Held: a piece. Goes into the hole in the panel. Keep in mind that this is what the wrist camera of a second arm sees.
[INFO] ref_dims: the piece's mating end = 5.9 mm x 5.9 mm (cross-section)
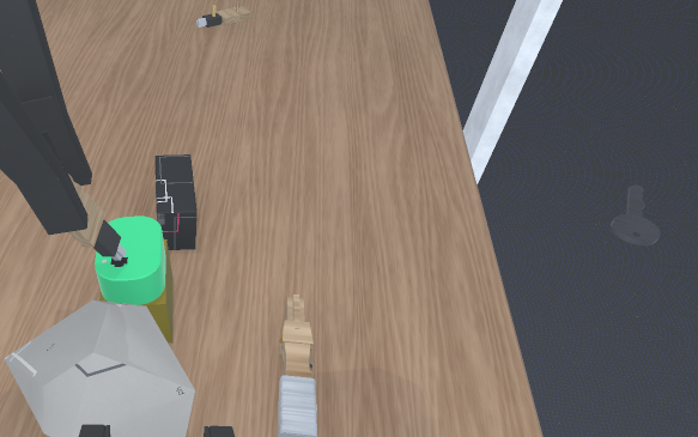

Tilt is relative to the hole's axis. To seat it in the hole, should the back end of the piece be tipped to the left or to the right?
right
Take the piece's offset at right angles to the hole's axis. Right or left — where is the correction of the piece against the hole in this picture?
Left
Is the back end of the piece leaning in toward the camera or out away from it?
toward
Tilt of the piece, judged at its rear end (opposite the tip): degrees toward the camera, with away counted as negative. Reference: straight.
8°
